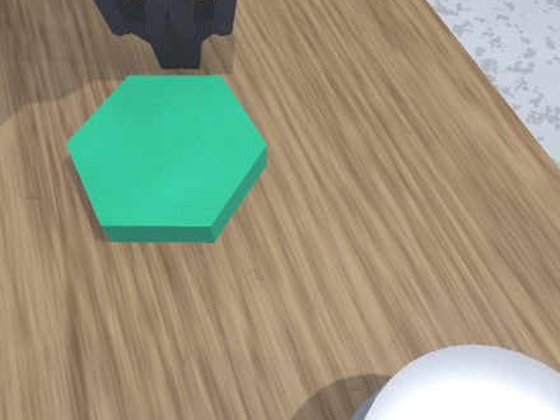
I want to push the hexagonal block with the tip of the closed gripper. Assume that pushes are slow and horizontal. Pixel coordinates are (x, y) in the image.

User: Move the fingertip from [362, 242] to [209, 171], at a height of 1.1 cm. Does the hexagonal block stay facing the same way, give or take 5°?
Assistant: Yes
